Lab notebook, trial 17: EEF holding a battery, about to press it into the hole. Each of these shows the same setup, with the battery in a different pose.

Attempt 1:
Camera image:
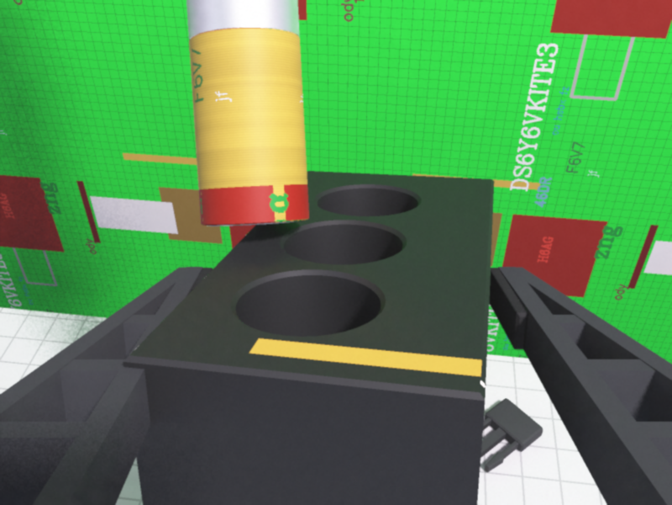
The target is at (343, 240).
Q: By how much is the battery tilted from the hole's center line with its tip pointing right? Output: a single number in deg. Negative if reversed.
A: 1
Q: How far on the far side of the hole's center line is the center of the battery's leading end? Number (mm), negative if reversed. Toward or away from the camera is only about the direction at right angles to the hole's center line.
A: 3.3
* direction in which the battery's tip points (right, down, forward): [0.05, 1.00, 0.08]

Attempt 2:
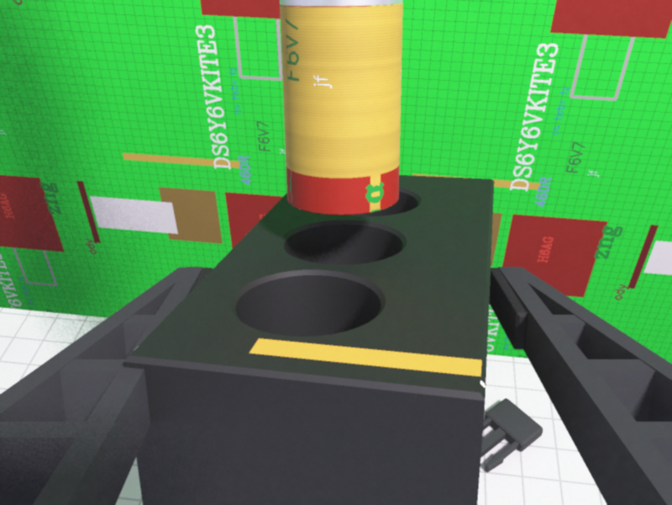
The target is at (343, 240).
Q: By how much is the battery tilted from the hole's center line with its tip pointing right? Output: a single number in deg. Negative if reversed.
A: 0
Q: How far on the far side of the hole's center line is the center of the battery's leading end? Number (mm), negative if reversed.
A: 0.0
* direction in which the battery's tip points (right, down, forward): [0.01, 0.93, 0.36]
